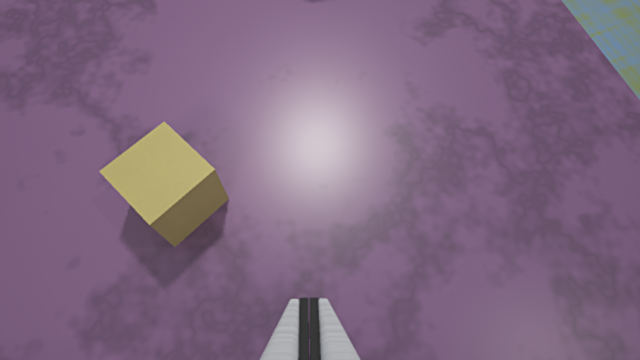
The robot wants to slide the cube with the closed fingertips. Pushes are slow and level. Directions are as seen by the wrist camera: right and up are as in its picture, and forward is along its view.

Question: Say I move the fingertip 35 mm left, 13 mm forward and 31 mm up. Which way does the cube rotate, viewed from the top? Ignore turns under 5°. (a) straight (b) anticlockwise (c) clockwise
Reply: a
